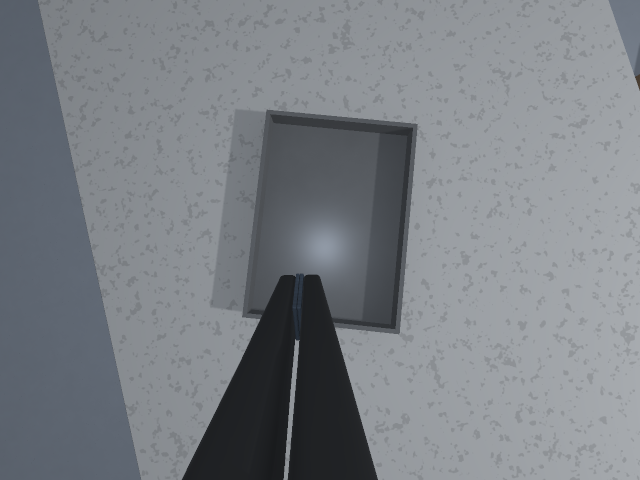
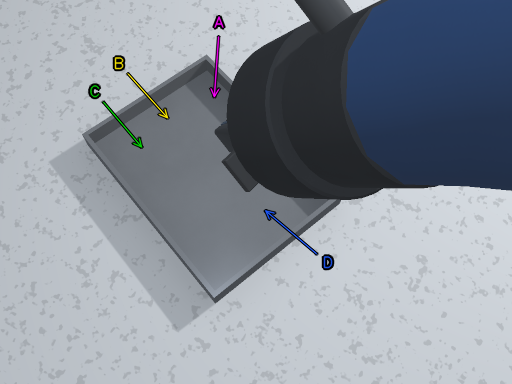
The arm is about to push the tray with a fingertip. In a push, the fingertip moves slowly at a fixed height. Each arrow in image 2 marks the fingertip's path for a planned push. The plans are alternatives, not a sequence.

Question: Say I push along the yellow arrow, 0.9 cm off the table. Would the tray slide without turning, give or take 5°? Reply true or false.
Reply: true

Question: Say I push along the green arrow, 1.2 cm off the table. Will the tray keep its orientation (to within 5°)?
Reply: No
